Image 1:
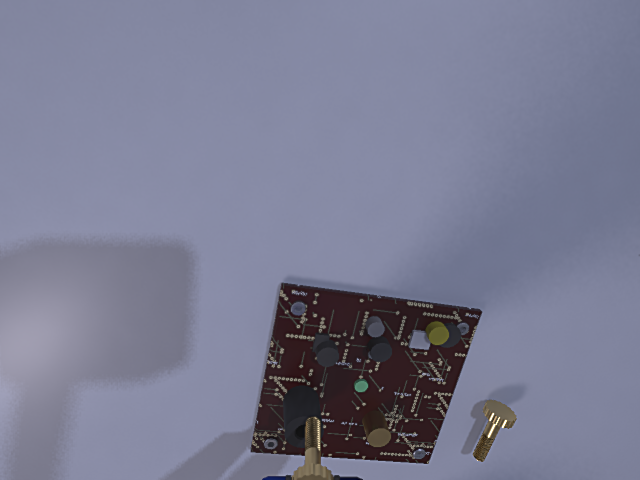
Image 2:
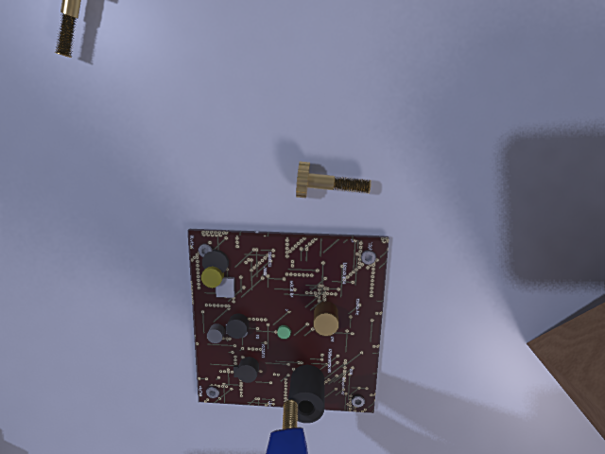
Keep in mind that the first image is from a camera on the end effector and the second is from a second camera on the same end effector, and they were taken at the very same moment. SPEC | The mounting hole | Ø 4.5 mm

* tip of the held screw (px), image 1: (313,422)
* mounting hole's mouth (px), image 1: (304,432)
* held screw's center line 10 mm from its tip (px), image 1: (312,454)
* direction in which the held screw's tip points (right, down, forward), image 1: [0.00, -0.37, 0.93]
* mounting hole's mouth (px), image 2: (305,408)
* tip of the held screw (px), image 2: (290,404)
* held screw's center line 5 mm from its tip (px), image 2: (289,419)
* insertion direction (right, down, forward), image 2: [0.06, -0.28, 0.96]
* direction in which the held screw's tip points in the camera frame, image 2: [0.00, -0.37, 0.93]
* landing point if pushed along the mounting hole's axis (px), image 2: (290,402)
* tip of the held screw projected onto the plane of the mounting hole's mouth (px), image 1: (312,419)
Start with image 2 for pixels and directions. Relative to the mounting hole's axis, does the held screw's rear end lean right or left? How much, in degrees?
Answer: 4° right
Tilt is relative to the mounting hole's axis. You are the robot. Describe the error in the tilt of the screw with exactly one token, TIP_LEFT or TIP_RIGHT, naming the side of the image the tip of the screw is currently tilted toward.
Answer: TIP_LEFT
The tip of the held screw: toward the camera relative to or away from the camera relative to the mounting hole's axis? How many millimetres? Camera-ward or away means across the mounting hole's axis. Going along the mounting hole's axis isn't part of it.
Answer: 1 mm toward
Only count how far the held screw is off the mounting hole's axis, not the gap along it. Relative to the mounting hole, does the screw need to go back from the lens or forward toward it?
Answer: Back from the lens, 1 mm.
